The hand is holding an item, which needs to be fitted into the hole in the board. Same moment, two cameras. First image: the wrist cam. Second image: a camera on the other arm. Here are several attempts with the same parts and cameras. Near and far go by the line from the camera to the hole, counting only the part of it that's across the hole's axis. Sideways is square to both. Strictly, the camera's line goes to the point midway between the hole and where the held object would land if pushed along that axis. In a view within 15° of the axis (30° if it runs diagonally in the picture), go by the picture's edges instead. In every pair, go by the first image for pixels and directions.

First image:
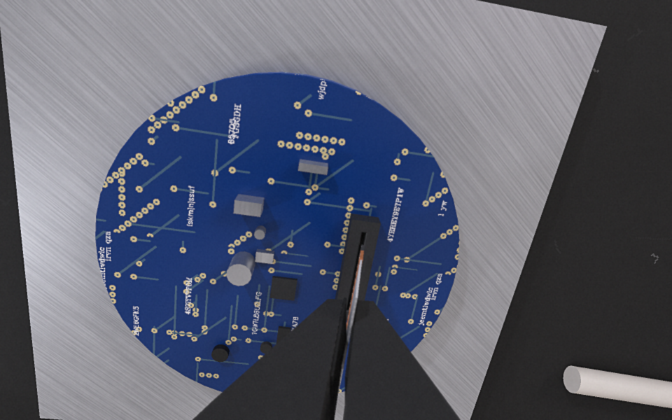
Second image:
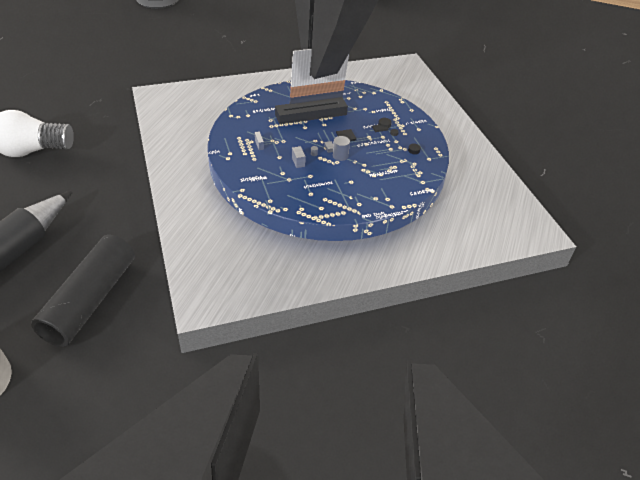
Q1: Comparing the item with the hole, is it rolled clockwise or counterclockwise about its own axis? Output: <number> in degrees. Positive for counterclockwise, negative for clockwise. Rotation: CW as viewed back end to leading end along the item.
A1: 0
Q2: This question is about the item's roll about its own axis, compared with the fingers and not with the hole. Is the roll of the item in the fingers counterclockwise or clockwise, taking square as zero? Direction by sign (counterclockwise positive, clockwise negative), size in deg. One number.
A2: -9
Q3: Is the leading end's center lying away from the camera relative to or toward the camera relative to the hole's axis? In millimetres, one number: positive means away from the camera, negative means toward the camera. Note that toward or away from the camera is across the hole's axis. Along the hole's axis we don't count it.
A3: 2.1
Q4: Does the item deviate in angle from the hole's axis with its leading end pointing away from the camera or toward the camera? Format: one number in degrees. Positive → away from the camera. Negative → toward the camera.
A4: 3
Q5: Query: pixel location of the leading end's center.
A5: x=355, y=284
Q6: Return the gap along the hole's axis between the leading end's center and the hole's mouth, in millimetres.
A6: 2.8 mm

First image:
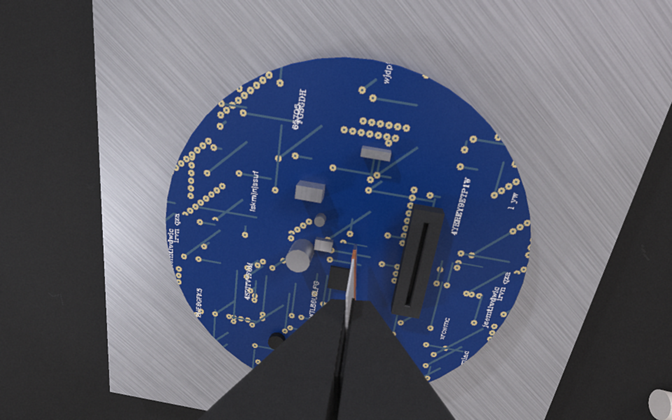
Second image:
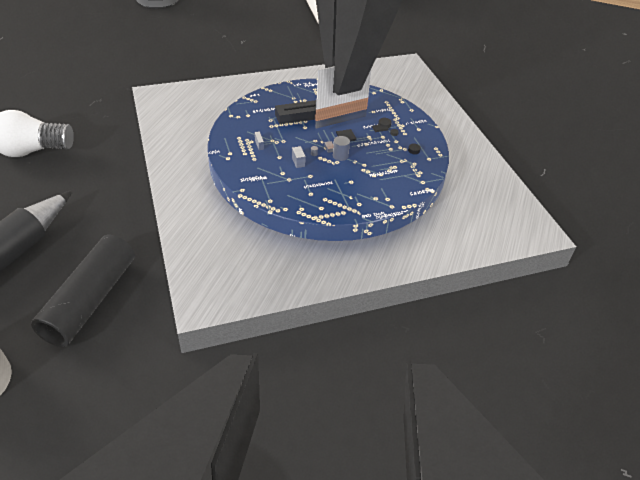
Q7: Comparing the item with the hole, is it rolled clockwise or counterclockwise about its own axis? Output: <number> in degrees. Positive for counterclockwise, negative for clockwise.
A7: 9
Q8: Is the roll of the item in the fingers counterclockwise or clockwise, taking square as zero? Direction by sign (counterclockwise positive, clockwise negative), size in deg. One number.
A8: 0
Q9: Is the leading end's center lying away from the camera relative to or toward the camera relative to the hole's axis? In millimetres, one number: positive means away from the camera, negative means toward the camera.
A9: 5.9
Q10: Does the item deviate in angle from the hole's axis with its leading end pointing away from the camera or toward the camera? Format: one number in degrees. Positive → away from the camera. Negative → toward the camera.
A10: 0
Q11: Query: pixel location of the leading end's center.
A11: x=355, y=284
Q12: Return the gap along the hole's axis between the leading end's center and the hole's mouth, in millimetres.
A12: 0.4 mm

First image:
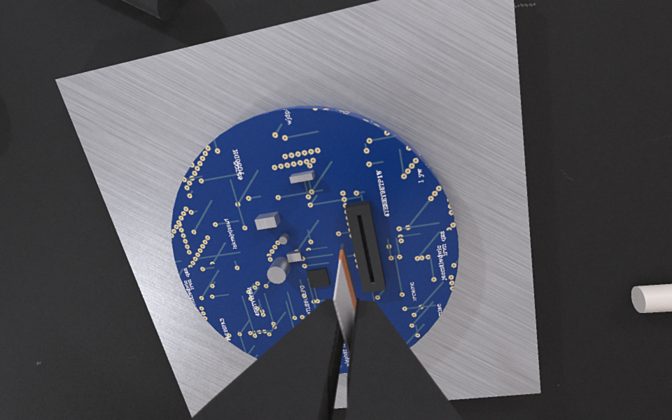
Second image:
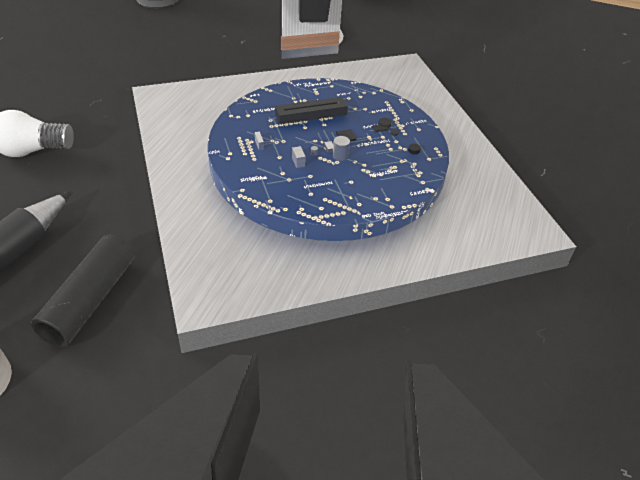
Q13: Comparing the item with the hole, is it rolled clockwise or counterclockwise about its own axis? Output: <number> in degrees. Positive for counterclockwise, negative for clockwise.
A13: 1
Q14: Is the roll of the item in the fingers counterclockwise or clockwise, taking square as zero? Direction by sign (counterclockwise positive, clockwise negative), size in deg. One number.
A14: 13
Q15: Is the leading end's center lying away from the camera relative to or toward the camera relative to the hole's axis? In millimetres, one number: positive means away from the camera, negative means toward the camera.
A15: -1.5
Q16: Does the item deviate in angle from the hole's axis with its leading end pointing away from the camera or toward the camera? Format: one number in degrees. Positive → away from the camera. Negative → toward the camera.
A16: 0
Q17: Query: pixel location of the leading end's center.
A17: x=352, y=283
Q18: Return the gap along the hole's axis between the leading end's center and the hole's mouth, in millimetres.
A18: 27.1 mm

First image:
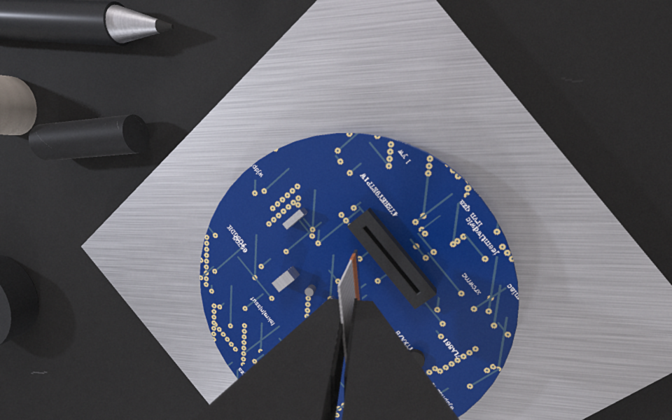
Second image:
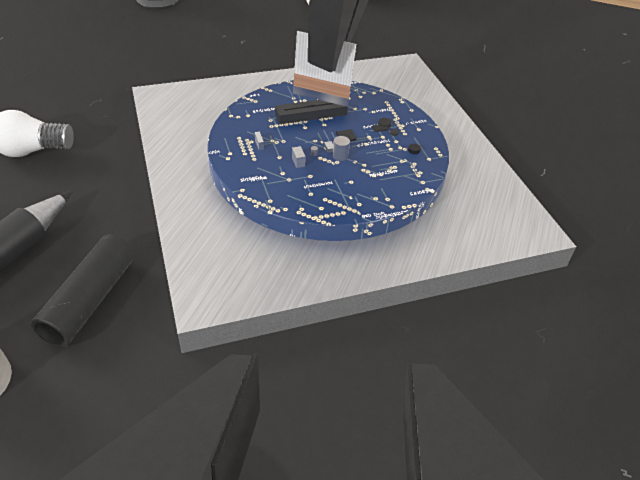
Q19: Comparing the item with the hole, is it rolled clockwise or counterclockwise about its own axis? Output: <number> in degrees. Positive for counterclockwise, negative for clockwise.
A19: -35
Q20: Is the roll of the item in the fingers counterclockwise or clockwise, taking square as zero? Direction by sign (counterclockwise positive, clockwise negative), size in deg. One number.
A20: 6
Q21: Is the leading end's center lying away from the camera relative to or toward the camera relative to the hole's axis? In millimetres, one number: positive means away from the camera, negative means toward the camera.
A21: 9.8
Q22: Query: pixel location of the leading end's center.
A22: x=359, y=292
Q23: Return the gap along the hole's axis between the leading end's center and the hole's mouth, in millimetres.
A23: 10.0 mm

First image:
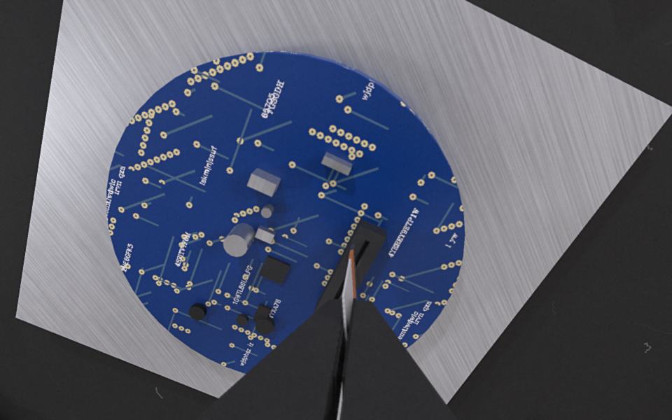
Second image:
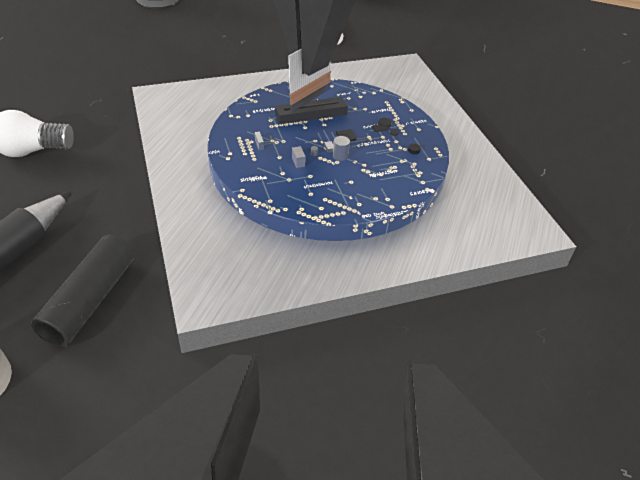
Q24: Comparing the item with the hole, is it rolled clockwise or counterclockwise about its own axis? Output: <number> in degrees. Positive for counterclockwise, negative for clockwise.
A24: 28
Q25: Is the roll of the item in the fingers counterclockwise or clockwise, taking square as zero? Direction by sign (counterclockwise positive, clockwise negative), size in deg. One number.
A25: 3
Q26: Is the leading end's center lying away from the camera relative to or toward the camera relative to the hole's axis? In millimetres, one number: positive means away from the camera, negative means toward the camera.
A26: 1.1
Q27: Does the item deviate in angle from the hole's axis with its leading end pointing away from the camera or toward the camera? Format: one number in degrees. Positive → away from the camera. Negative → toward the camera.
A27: 4
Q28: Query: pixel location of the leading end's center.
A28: x=355, y=284
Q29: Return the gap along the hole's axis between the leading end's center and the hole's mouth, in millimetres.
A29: 1.6 mm

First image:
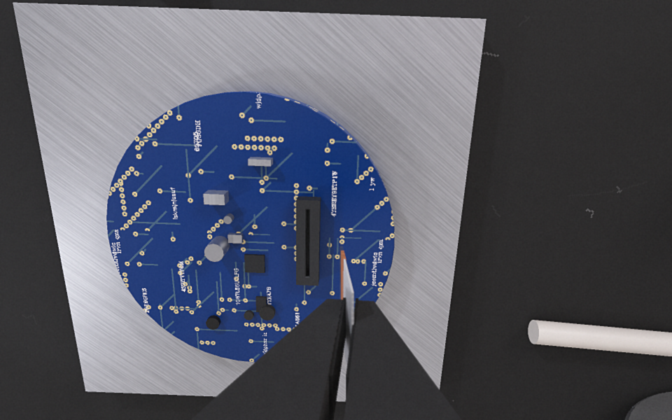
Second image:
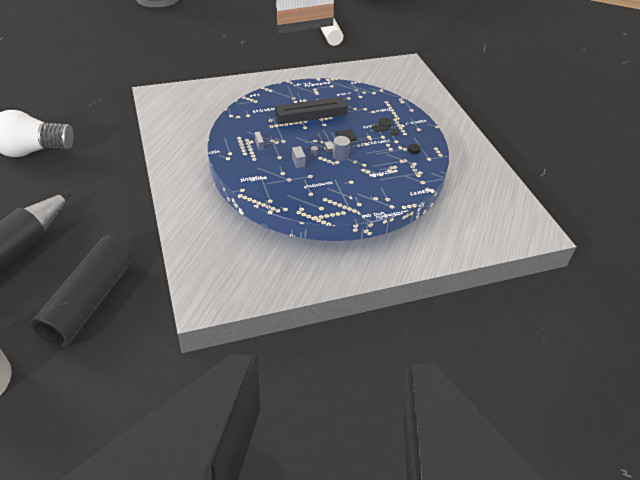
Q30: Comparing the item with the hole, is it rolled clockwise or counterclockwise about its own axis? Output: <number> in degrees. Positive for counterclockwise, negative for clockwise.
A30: 2
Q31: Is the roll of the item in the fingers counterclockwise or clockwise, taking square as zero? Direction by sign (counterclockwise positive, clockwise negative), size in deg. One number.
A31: 0
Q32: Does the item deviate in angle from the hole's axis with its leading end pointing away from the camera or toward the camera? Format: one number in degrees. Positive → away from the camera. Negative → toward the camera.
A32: 2
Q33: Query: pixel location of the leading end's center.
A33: x=341, y=286
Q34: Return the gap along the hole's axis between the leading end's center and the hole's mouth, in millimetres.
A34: 31.8 mm
